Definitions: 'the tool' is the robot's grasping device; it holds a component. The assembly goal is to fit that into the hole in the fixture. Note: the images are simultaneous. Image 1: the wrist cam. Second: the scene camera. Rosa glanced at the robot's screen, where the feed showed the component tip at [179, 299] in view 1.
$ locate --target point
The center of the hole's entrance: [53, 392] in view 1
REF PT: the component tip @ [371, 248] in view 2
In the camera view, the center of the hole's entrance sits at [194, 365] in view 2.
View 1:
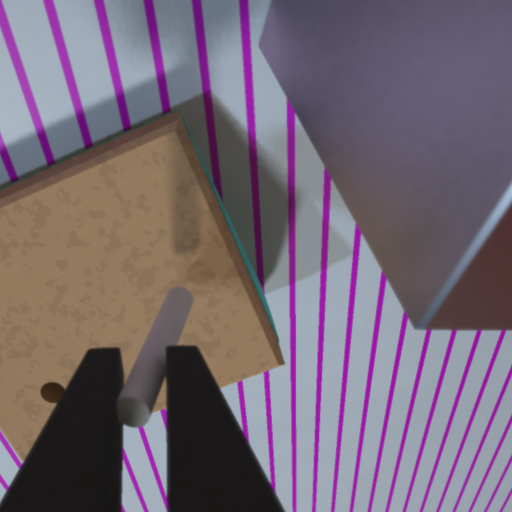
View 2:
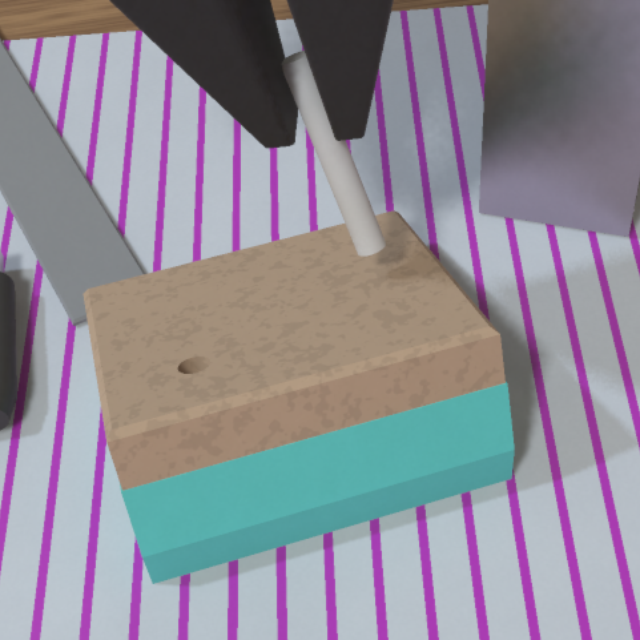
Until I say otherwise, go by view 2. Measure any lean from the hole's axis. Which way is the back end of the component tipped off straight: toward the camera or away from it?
The back end is tipped away from the camera.

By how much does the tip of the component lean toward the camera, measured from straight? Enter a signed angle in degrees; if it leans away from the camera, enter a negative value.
3°

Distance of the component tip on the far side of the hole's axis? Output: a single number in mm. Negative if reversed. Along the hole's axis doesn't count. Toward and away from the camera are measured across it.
19

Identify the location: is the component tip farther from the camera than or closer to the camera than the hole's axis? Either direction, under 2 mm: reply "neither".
Farther

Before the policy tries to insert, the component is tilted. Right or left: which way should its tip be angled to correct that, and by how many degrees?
Left, 12 degrees
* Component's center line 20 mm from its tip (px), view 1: [159, 348]
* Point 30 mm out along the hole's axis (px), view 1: [28, 481]
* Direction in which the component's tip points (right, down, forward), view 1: [0.21, -0.41, 0.89]
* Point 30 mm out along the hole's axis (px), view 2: [153, 214]
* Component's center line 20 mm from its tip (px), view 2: [334, 155]
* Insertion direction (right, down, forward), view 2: [0.16, 0.84, 0.53]
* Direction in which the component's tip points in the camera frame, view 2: [0.36, 0.81, 0.47]
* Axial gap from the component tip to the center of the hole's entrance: 7 mm
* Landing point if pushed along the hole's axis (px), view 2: [377, 281]
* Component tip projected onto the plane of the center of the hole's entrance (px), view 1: [179, 284]
